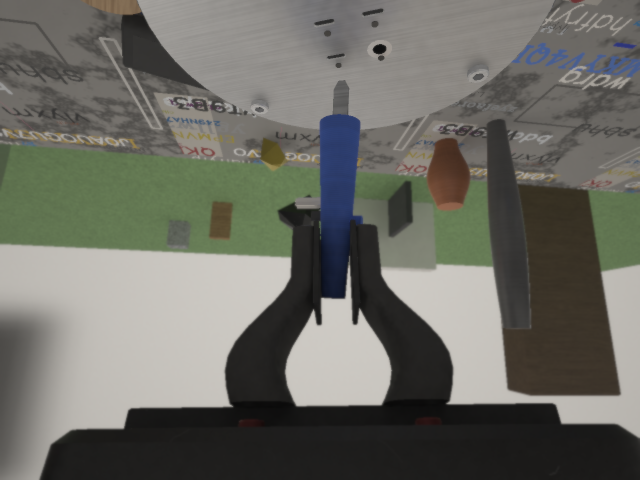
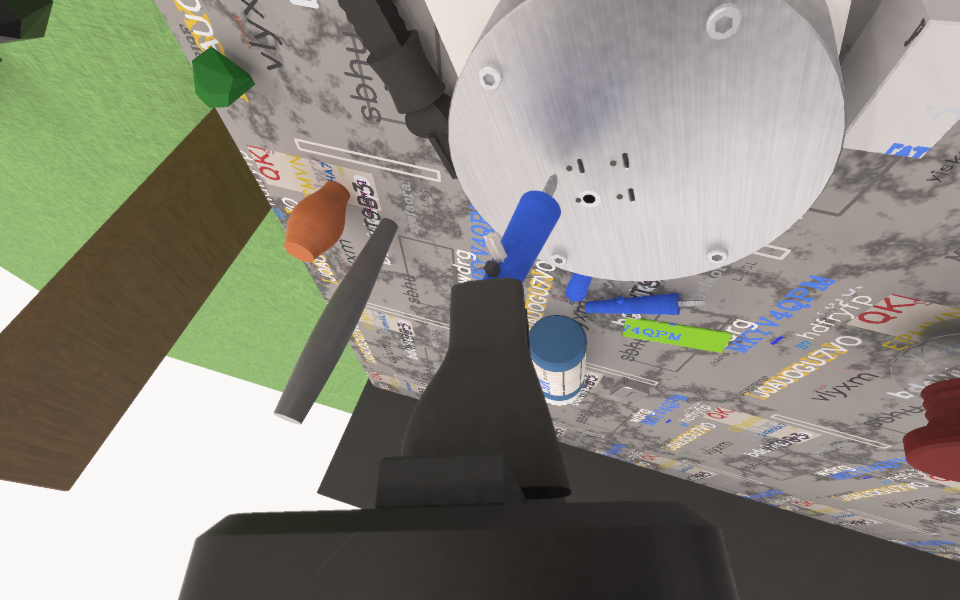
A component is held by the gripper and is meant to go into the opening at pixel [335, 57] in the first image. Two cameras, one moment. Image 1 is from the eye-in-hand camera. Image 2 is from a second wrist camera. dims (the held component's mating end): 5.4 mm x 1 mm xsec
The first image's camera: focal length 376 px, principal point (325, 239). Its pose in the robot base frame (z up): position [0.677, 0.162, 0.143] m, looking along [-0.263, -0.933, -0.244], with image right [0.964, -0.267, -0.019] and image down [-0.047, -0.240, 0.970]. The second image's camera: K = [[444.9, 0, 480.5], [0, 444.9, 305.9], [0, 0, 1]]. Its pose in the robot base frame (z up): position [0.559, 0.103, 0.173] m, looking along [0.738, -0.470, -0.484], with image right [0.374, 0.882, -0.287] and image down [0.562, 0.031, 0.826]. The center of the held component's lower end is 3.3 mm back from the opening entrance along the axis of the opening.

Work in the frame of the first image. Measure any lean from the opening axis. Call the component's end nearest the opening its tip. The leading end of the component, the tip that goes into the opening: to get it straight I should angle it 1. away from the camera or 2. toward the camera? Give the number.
1

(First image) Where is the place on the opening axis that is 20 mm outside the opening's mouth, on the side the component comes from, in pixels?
(335, 112)

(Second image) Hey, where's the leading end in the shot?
(556, 176)

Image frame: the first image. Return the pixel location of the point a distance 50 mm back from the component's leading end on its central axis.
(336, 227)

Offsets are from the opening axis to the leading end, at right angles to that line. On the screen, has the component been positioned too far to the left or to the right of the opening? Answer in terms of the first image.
It has been positioned too far to the right.

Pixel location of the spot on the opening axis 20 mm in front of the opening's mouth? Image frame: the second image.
(568, 211)

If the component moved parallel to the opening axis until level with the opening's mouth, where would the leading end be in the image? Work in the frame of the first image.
(341, 72)

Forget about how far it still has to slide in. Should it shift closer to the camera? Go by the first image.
Yes

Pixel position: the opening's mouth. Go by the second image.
(580, 166)

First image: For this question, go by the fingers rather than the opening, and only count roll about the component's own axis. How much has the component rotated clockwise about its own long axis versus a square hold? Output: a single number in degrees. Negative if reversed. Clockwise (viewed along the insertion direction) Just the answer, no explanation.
-15

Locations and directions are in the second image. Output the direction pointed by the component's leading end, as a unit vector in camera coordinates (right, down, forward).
[0.41, -0.78, 0.46]

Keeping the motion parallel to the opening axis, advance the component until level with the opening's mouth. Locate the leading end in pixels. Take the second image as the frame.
(558, 169)

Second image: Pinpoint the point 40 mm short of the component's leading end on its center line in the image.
(509, 267)

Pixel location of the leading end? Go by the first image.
(341, 80)

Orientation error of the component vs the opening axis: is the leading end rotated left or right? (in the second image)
right
